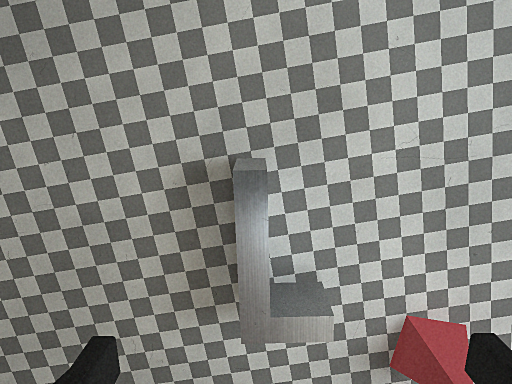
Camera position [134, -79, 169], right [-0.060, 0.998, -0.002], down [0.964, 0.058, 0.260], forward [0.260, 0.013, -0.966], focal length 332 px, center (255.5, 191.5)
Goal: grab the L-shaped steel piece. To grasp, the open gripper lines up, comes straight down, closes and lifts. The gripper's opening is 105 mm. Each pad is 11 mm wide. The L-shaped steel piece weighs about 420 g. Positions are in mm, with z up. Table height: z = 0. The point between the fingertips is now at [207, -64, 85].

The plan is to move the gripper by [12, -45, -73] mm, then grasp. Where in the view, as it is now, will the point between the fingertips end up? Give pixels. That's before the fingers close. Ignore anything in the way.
[189, 266]

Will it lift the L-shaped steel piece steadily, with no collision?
Yes

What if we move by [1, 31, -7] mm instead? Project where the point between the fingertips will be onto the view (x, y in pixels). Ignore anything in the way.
[385, 343]

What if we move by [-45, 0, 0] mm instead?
[307, 210]

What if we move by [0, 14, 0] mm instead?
[337, 355]
